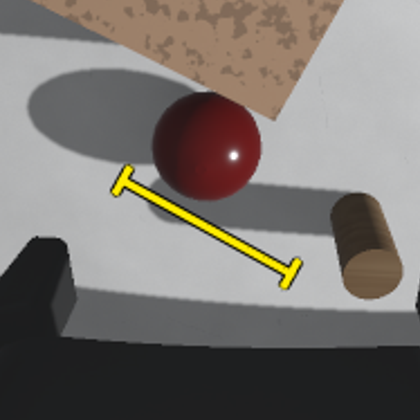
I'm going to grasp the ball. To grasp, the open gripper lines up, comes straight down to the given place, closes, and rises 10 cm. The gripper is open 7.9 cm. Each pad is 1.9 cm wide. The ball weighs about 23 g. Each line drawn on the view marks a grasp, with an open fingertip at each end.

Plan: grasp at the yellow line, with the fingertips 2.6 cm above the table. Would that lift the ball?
No.
